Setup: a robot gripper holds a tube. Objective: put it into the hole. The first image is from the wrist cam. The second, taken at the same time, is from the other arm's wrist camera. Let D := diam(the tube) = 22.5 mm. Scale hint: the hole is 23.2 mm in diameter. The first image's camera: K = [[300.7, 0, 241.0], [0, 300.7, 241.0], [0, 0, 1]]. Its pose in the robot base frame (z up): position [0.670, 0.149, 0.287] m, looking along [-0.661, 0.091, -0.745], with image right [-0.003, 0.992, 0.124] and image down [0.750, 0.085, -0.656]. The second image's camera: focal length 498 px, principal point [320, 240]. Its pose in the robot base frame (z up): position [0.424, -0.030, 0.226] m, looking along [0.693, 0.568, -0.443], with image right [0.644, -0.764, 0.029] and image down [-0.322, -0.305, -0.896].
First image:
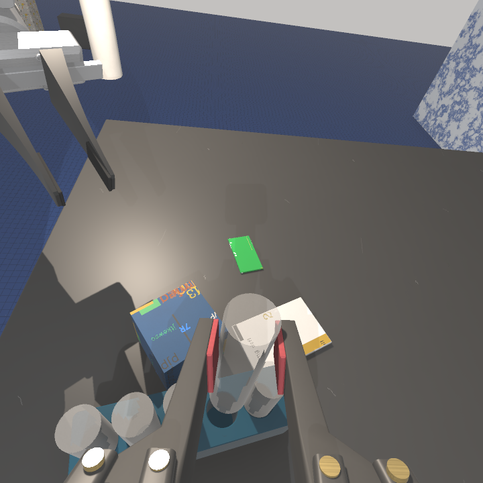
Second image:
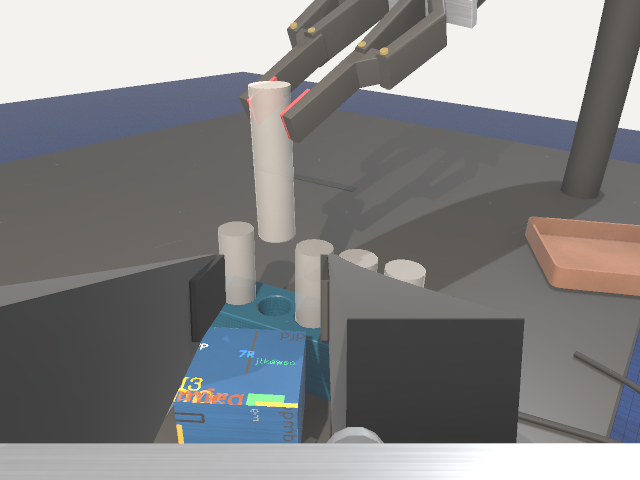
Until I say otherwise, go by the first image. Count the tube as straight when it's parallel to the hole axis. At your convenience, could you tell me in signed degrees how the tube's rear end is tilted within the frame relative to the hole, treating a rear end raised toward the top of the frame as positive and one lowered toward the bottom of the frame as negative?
+2°
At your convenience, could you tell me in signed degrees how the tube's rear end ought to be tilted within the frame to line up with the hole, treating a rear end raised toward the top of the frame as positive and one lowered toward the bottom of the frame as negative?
-2°
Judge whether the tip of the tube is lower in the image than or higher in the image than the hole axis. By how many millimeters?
2 mm lower
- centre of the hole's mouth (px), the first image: [222, 409]
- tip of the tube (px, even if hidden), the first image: [228, 393]
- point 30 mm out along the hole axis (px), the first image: [226, 398]
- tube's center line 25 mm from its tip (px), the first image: [233, 378]
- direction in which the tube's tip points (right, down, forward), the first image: [-0.14, 0.68, 0.72]
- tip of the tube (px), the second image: [277, 235]
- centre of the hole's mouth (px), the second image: [274, 305]
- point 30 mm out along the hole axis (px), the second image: [274, 265]
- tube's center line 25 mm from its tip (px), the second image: [275, 197]
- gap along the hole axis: 51 mm
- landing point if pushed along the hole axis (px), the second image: [277, 304]
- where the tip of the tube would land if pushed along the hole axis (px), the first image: [221, 412]
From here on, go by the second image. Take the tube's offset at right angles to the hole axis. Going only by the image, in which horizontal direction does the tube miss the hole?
Rightward
